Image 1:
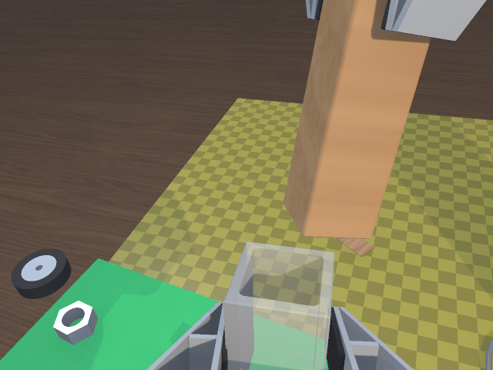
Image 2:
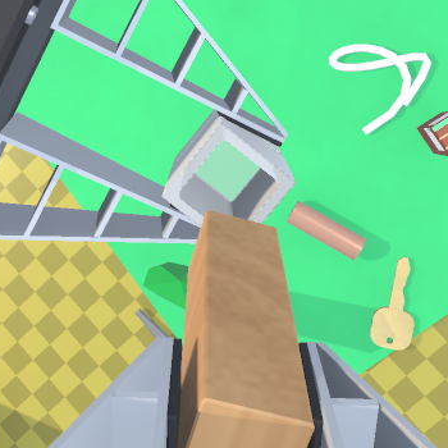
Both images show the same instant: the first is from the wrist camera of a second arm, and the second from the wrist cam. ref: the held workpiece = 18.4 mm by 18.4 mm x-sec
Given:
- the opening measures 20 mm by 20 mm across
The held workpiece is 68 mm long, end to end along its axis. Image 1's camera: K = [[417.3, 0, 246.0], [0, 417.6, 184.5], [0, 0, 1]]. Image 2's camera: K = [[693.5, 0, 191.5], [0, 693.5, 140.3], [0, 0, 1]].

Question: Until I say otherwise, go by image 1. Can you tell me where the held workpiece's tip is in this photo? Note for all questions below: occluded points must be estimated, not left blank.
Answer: x=324, y=220
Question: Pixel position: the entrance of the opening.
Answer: x=283, y=274
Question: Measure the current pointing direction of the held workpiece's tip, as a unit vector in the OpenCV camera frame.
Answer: [-0.15, 0.91, 0.38]
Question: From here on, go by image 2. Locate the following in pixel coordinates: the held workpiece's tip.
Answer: x=231, y=249
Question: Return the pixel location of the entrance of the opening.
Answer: x=228, y=190
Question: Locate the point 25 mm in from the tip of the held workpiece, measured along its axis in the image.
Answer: x=234, y=304
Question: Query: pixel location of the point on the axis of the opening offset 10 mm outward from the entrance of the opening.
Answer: x=229, y=199
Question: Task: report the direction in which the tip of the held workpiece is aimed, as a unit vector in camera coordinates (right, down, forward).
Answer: [0.03, -0.33, 0.94]
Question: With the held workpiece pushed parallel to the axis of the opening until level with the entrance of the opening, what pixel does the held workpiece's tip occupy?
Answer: x=230, y=235
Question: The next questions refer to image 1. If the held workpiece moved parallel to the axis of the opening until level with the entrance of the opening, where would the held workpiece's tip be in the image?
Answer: x=321, y=259
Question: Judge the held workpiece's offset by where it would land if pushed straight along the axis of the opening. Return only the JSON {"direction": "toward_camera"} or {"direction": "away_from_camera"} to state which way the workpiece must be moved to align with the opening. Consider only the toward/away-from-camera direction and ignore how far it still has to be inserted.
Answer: {"direction": "toward_camera"}
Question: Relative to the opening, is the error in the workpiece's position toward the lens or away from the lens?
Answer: Away from the lens
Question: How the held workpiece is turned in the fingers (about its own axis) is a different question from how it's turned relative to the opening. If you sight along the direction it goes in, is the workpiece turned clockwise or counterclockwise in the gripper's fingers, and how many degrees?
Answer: Clockwise, 14.0 degrees
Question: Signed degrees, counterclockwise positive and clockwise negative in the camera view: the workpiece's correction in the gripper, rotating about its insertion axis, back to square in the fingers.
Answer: 14.0°
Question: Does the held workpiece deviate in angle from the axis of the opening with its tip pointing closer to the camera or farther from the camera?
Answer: closer
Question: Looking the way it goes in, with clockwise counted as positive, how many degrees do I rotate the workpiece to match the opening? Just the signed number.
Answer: +22.9
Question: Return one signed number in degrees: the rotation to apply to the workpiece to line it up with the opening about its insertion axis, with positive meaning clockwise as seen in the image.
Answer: 22.9
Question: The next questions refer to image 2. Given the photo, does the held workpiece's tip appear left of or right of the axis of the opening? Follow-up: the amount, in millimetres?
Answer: 1 mm right
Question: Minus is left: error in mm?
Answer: 1 mm
